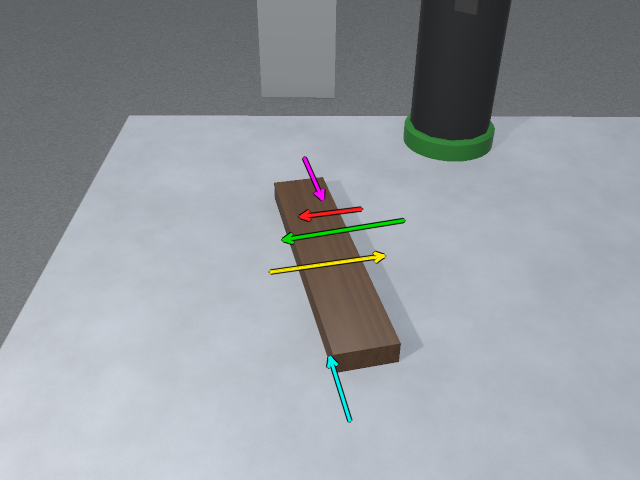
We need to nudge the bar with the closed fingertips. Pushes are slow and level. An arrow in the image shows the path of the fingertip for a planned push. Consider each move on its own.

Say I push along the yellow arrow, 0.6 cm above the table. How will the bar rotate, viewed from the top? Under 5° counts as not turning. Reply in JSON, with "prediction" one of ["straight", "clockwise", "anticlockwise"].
{"prediction": "anticlockwise"}

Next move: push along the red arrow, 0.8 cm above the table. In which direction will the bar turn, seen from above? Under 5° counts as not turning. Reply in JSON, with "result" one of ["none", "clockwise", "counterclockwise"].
{"result": "counterclockwise"}

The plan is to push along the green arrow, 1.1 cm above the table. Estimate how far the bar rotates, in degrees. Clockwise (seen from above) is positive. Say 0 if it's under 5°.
-30
